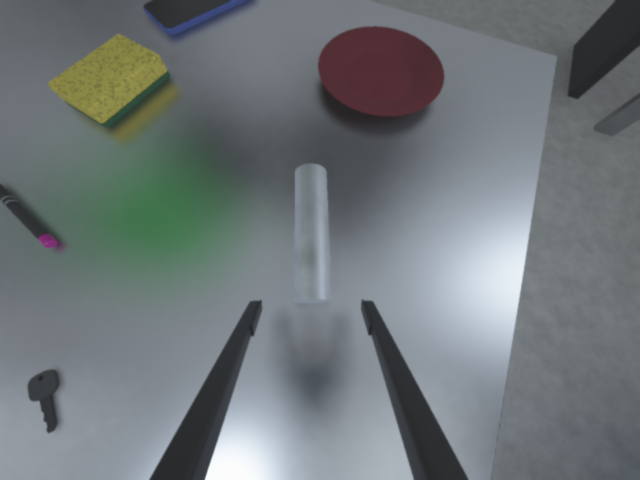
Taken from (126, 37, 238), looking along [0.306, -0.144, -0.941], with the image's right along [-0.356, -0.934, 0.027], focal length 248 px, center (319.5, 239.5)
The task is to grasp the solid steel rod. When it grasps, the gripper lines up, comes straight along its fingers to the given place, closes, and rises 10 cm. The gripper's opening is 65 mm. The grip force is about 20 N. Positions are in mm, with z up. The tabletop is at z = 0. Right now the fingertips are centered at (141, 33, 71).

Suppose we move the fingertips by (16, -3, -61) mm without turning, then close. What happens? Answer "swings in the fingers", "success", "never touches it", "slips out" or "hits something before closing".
swings in the fingers

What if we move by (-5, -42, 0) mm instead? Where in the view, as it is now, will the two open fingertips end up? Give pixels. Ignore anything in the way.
(324, 288) and (419, 288)

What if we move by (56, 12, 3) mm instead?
(222, 234) and (315, 234)
